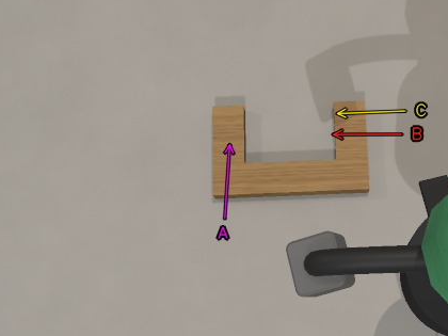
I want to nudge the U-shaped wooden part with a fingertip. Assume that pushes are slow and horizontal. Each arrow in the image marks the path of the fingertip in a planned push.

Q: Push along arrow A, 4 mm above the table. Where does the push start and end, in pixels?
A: From (224, 218) to (229, 144)

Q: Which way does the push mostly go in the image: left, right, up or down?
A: up

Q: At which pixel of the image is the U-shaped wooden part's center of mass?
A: (290, 159)

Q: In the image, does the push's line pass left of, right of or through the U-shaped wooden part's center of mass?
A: Left of it

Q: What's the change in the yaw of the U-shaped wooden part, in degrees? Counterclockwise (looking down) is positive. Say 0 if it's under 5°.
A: -29
